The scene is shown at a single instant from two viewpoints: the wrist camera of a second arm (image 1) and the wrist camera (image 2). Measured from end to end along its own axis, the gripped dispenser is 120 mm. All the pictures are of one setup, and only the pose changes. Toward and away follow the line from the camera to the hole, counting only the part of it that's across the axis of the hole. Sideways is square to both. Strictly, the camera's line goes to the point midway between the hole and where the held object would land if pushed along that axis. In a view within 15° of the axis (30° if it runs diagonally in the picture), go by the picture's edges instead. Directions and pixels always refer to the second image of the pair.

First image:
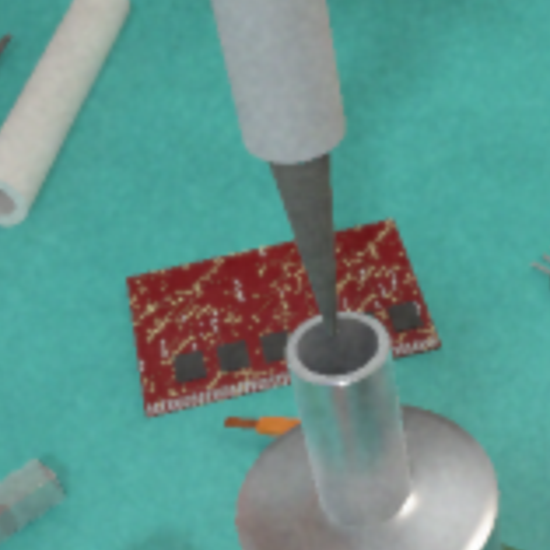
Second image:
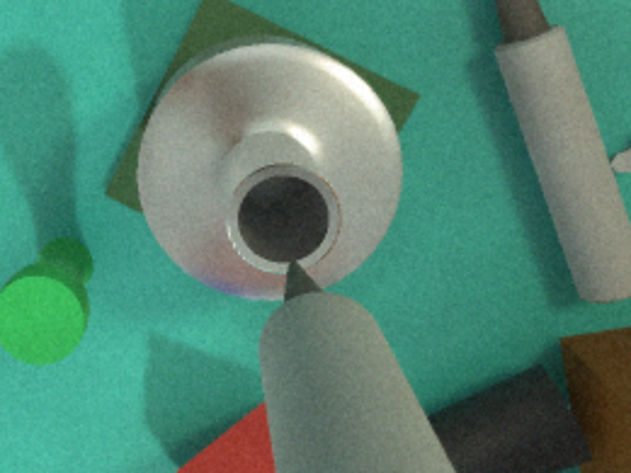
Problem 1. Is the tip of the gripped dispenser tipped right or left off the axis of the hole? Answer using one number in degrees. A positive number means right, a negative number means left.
0
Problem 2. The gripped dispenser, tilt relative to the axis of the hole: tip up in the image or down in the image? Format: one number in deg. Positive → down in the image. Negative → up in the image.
0
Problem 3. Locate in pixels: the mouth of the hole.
(283, 219)
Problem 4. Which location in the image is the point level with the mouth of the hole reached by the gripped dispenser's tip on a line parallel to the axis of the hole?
(289, 254)
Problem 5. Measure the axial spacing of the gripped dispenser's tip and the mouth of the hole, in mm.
11

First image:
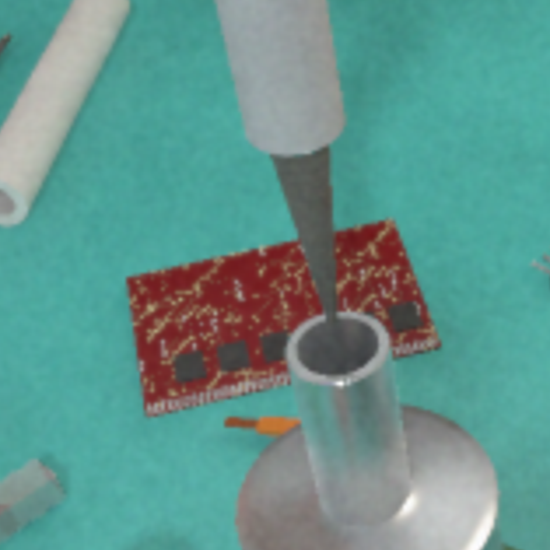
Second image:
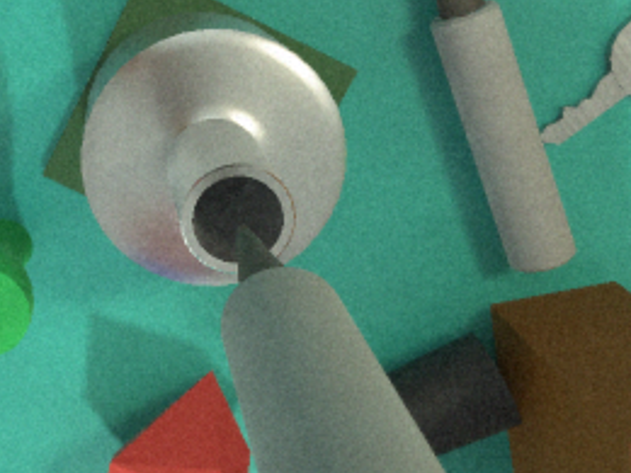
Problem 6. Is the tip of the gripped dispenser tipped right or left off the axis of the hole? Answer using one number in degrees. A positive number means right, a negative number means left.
0
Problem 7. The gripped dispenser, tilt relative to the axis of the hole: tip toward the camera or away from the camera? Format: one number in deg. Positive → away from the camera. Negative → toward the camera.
0
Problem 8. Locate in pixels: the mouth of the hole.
(237, 219)
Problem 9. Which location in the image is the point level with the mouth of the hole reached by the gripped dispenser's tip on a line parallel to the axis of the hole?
(237, 219)
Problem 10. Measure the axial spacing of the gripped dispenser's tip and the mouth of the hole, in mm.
7

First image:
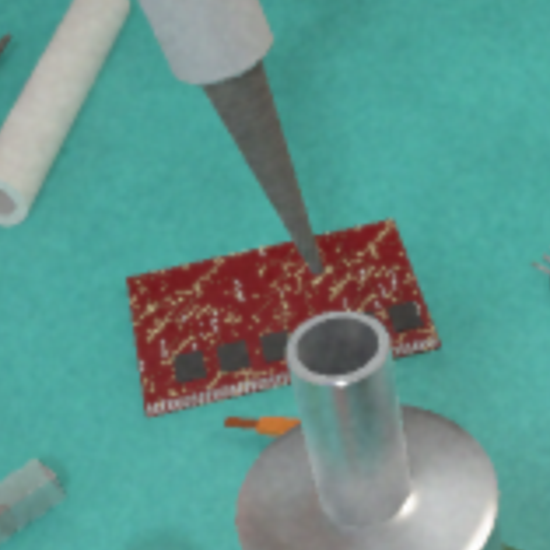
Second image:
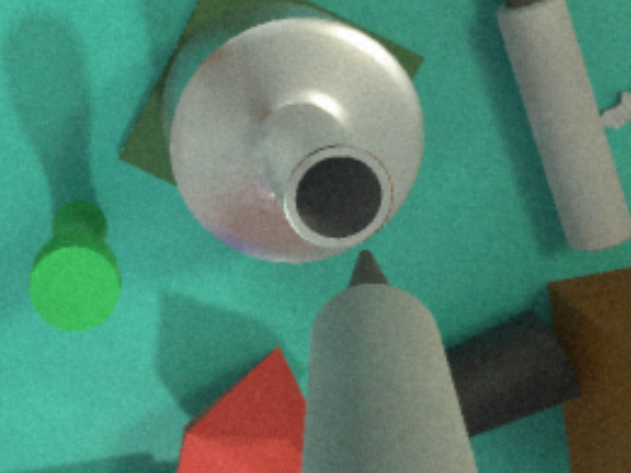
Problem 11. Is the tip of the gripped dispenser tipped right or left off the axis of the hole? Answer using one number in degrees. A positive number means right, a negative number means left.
12
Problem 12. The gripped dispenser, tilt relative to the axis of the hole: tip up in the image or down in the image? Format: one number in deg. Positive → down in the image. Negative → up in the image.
3
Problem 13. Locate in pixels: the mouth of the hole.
(338, 197)
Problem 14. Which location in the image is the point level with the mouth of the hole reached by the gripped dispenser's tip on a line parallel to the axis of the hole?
(337, 218)
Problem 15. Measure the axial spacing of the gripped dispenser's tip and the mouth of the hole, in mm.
24

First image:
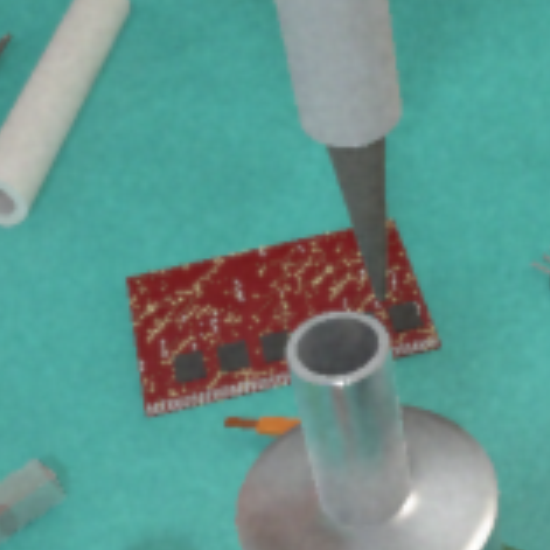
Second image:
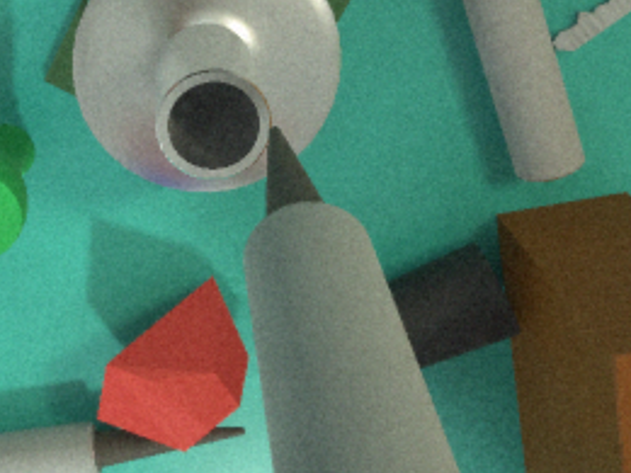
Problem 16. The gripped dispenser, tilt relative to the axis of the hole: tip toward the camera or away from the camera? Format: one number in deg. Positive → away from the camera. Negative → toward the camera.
-5
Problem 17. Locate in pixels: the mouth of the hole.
(213, 126)
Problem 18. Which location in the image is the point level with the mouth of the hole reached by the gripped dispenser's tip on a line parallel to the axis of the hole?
(268, 115)
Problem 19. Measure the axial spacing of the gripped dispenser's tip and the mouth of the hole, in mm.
12

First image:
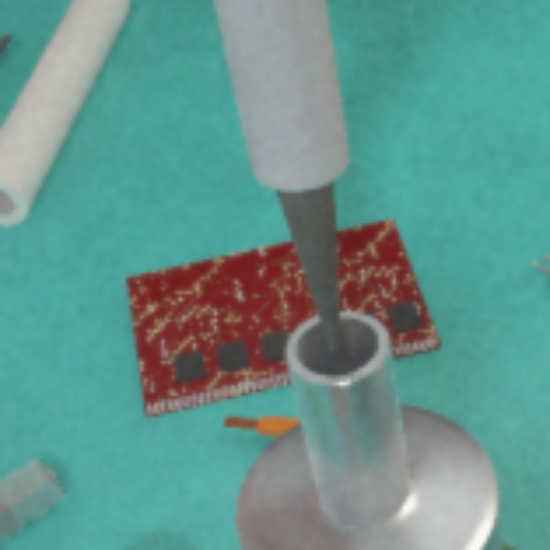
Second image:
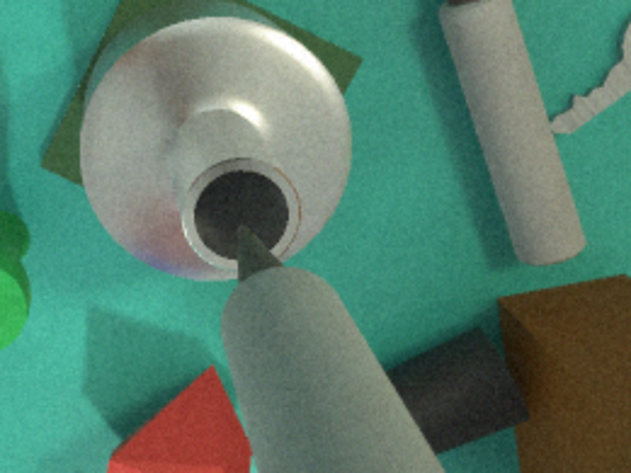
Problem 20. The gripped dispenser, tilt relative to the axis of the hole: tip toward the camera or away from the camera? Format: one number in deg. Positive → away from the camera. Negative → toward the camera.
1
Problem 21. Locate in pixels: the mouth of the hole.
(241, 215)
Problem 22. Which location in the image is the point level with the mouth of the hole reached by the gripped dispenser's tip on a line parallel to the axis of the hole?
(241, 229)
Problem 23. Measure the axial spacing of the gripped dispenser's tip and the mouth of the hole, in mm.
1
